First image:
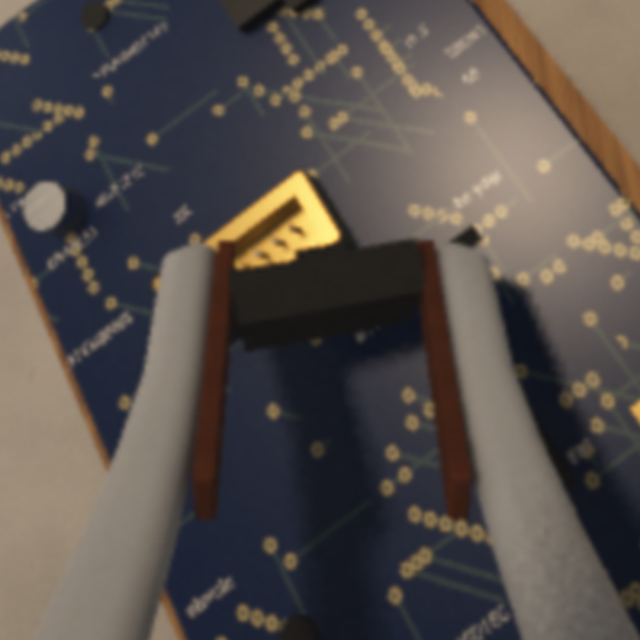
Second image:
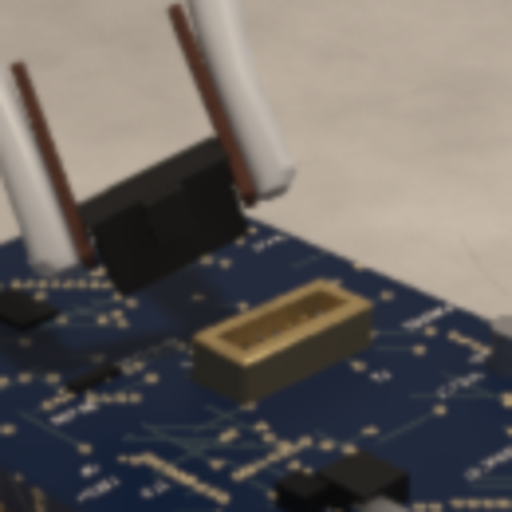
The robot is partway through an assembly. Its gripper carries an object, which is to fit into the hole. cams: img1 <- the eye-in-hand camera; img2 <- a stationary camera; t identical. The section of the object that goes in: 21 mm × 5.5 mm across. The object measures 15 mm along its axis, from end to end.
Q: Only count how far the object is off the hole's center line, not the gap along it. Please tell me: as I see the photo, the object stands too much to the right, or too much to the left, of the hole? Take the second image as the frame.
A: Too much to the left

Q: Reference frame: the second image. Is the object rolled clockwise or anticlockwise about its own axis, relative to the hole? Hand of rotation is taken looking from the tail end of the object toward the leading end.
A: clockwise

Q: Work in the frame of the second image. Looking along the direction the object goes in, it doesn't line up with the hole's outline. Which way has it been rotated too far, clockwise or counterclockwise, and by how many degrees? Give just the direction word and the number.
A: clockwise 21

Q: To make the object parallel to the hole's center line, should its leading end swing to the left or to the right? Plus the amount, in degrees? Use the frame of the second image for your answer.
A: left, 15°

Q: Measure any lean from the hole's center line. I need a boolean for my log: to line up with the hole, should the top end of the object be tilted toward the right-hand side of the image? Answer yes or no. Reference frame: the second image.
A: yes

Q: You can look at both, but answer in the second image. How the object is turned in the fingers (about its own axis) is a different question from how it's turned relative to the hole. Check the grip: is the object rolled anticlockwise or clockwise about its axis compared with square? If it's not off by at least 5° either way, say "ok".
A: anticlockwise

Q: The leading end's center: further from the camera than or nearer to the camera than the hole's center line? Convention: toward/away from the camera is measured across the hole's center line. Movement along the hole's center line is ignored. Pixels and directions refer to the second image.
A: further

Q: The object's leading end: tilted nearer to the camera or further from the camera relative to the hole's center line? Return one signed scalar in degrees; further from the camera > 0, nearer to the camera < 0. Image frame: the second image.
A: 16

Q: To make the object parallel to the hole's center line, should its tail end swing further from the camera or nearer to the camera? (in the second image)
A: further
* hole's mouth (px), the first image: (244, 259)
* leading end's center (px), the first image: (324, 314)
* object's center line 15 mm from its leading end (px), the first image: (326, 280)
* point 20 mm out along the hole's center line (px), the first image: (187, 248)
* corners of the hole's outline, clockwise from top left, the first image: (172, 286), (295, 193), (318, 231), (192, 326)
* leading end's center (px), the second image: (179, 257)
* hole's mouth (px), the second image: (283, 318)
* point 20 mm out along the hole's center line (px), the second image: (284, 192)
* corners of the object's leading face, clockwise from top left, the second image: (108, 280), (235, 215), (251, 234), (122, 300)
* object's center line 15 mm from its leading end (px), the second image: (151, 180)
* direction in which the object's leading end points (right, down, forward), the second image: [0.22, 0.77, 0.60]
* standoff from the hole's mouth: 7.7 mm
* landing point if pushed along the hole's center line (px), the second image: (180, 305)
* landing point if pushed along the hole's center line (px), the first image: (341, 316)
